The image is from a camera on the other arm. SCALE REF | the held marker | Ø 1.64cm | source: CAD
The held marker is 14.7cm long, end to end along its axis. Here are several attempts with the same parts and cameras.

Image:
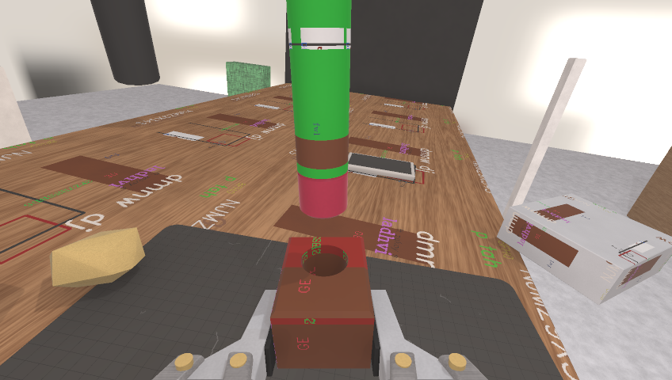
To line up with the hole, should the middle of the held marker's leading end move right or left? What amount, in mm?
0 mm
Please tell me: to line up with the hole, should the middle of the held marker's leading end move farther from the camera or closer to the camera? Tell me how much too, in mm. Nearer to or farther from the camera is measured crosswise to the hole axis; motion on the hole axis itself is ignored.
0 mm
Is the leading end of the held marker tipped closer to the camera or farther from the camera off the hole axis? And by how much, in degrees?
0°
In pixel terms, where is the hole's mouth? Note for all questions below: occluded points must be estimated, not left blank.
[324, 259]
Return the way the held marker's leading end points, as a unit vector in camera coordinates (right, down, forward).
[0.00, 0.89, 0.45]

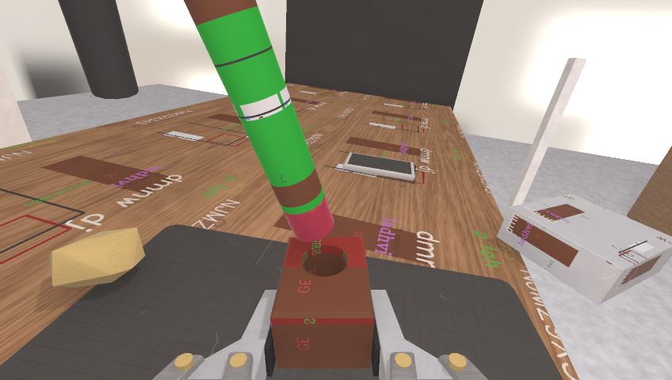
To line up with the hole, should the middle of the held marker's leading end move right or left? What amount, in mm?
3 mm right
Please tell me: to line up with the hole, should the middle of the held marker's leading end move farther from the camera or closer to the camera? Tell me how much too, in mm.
8 mm closer
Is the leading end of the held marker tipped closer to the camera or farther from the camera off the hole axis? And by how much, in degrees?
6° farther
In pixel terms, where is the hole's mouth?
[324, 259]
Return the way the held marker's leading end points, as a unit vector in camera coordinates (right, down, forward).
[0.26, 0.80, 0.54]

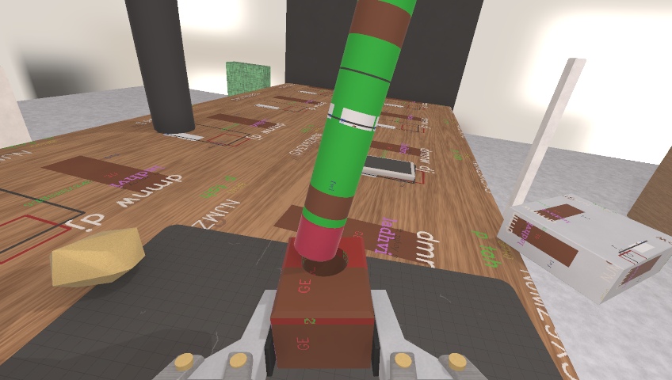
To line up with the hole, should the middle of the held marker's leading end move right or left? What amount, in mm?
4 mm right
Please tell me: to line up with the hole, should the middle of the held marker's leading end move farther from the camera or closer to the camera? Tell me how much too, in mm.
2 mm closer
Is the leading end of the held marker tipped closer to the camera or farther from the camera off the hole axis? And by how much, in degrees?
6° closer
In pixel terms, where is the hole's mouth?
[324, 259]
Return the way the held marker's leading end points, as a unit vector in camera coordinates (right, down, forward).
[-0.27, 0.91, 0.32]
